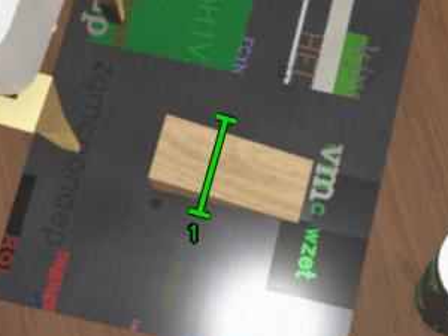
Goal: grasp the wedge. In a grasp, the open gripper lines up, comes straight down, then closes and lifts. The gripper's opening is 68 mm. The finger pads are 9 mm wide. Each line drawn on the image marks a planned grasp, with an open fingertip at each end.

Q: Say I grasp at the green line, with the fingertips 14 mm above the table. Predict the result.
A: It's held firmly, and lifts cleanly.
